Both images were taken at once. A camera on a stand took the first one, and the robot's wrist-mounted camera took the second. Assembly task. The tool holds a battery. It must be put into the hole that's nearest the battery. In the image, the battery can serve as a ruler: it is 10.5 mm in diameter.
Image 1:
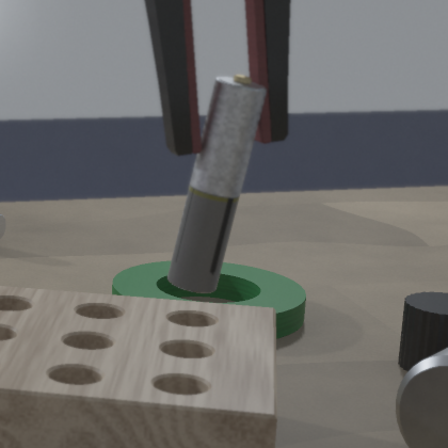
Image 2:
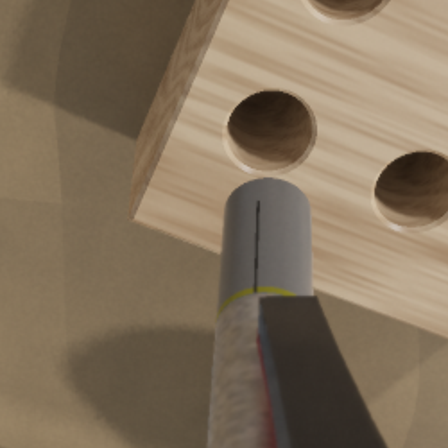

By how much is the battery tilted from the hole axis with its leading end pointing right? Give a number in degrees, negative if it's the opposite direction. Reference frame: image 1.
-10

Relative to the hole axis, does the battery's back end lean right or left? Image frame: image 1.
right

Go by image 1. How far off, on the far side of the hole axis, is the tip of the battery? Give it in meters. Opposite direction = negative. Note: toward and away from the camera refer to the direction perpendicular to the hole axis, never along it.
-0.0012

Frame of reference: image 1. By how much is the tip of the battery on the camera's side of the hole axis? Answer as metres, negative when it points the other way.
0.0012

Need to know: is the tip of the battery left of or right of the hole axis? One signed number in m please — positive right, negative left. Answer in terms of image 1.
0.0008
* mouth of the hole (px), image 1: (181, 383)
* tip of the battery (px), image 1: (191, 284)
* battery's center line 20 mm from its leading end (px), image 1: (213, 195)
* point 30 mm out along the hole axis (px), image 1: (189, 250)
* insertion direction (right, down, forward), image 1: [-0.02, 0.97, 0.26]
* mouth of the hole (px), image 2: (269, 133)
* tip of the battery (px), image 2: (267, 212)
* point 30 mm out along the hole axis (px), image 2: (283, 238)
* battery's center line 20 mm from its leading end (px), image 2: (264, 323)
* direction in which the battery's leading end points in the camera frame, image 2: [0.09, -0.70, 0.70]
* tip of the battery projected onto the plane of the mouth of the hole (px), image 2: (258, 135)
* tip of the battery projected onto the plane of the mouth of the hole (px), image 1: (184, 386)

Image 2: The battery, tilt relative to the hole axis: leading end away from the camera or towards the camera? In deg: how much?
9° towards
